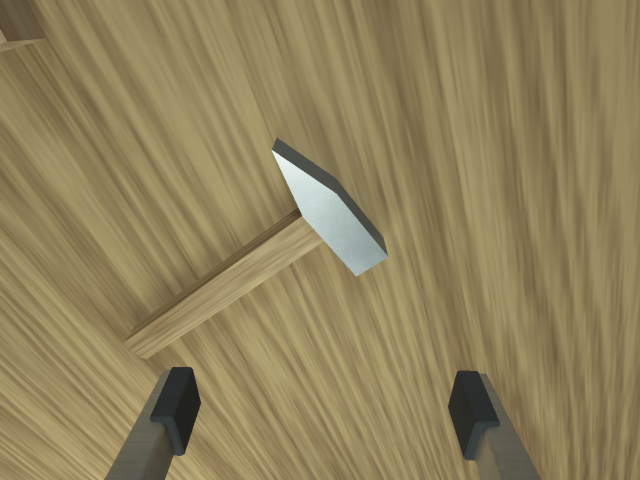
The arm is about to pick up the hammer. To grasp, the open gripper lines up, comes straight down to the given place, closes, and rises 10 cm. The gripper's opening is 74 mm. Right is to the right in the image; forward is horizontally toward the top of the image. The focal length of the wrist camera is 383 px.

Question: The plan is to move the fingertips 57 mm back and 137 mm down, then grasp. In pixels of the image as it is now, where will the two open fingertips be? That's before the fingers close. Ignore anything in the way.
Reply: [270, 273] and [380, 274]

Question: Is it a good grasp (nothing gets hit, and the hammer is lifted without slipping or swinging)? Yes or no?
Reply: No
